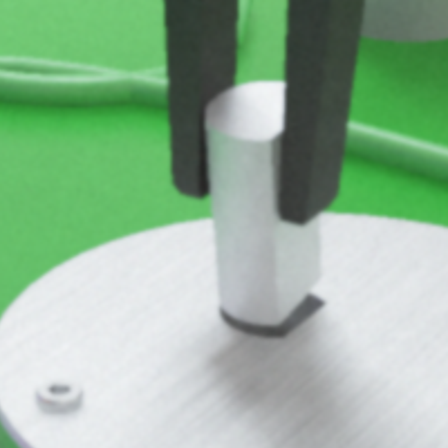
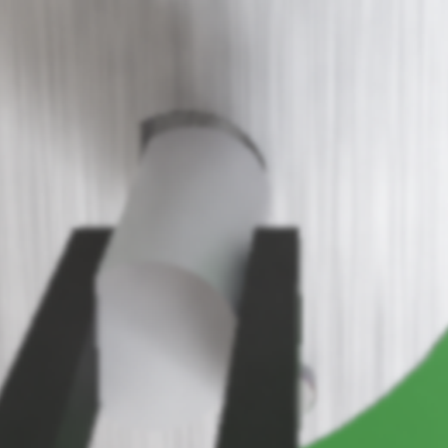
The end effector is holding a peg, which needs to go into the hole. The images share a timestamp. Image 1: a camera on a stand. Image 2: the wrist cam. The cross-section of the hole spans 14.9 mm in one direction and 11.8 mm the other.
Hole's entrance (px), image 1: [275, 311]
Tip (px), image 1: [273, 293]
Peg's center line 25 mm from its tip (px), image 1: [265, 127]
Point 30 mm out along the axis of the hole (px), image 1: [286, 97]
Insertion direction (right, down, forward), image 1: [0.00, 0.89, 0.46]
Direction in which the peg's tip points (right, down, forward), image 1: [0.09, 0.82, 0.56]
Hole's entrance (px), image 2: [188, 180]
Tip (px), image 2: [194, 199]
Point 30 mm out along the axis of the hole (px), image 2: [137, 390]
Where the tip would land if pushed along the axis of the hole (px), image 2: [197, 186]
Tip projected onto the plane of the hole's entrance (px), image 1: [272, 307]
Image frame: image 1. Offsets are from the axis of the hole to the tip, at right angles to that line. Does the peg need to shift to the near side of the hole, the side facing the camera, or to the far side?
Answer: near
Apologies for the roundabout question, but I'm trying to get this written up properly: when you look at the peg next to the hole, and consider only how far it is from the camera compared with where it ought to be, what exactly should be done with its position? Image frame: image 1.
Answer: Move it closer to the camera
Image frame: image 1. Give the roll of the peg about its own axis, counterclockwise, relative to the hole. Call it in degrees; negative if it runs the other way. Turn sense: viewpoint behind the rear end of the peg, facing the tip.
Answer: +1.2
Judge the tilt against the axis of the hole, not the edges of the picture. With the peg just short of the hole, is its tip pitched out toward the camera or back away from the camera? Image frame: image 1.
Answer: Back away from the camera
